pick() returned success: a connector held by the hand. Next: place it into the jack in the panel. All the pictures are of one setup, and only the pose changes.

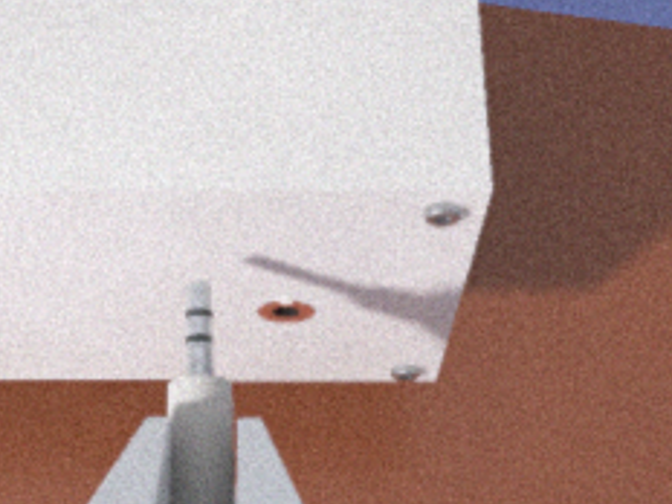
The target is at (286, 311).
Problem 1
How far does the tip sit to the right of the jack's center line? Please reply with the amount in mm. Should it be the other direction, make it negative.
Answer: -12
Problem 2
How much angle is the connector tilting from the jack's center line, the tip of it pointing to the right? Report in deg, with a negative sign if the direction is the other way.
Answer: -2.6
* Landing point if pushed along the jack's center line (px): (199, 242)

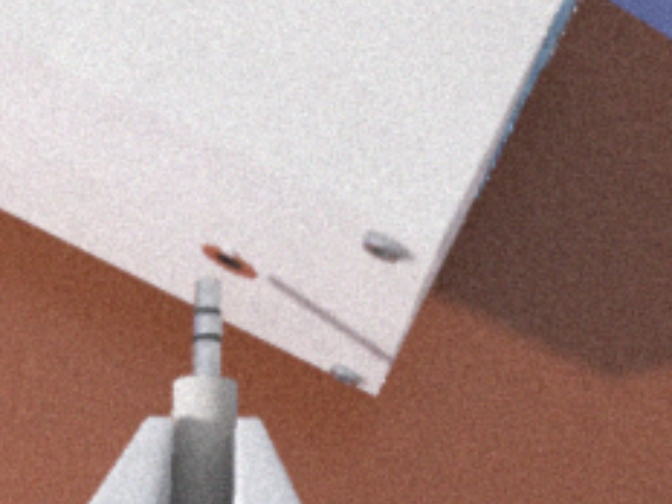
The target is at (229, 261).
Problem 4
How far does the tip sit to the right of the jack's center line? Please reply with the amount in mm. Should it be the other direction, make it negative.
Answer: -1
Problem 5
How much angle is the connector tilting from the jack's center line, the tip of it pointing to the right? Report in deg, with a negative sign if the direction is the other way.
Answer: -25.9
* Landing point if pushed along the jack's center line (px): (227, 245)

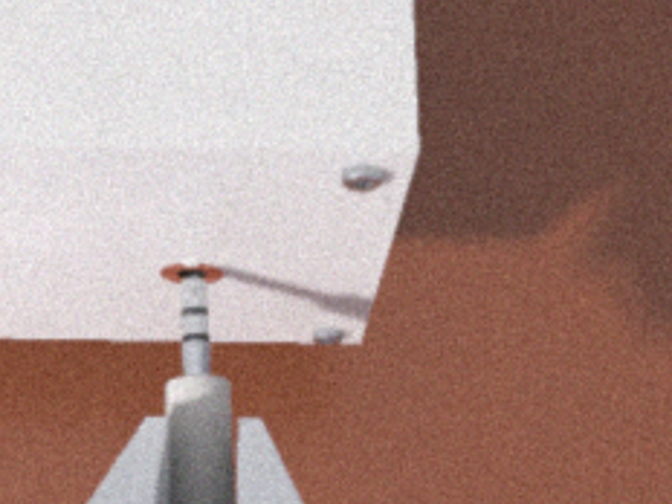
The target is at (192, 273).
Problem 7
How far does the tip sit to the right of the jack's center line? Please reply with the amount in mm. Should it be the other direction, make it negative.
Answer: 0
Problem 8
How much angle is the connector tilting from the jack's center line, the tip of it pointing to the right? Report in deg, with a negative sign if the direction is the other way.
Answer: -3.9
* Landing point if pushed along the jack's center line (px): (193, 262)

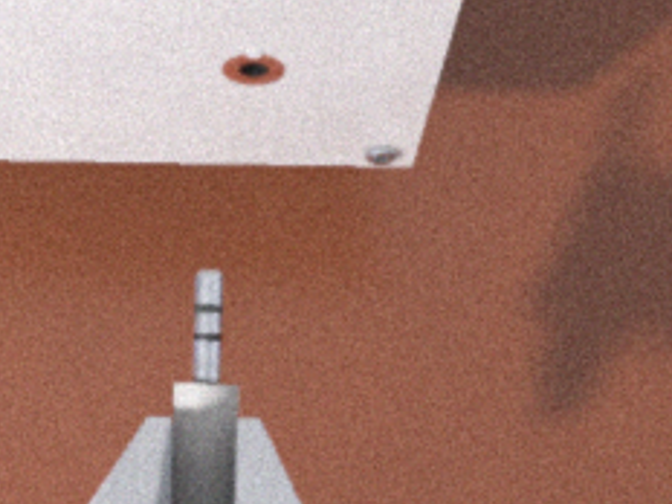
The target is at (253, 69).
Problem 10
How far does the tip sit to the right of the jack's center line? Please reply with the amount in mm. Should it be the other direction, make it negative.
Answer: -5
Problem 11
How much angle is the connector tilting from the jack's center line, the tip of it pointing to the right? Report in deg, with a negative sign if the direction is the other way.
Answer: 0.5
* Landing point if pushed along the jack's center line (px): (215, 60)

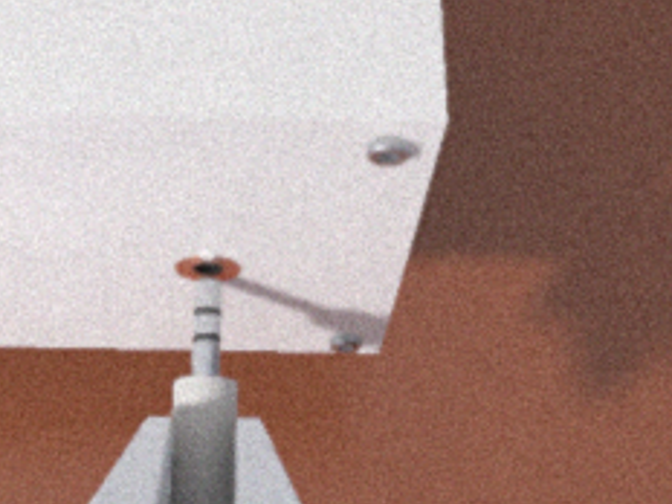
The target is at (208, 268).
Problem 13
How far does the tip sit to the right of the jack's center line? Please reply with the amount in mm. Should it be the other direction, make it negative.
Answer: 0
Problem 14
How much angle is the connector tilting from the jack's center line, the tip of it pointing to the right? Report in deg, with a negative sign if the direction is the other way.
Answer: -0.3
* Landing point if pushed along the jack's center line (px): (208, 272)

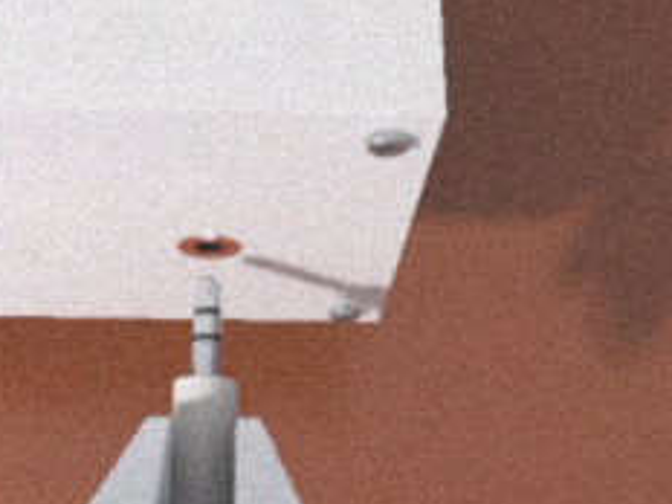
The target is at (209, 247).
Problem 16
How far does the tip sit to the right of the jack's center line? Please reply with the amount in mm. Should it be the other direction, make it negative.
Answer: 0
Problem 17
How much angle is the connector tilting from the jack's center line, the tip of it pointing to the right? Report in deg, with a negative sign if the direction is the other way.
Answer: 0.0
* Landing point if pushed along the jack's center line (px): (209, 247)

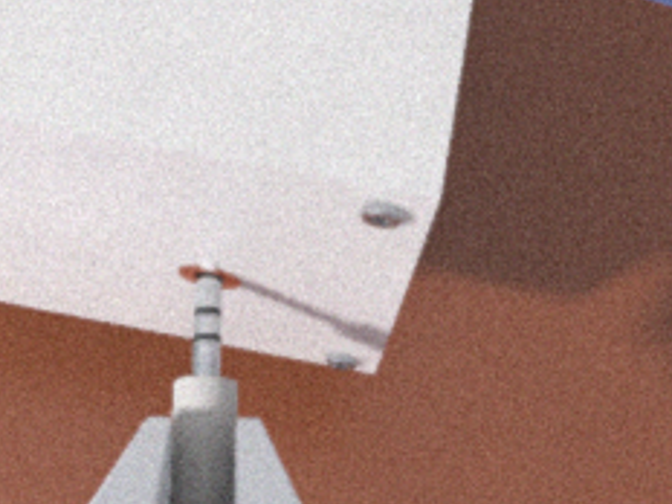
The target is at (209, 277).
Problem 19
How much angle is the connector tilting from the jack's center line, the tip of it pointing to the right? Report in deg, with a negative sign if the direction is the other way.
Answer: -10.5
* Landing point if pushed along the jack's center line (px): (211, 269)
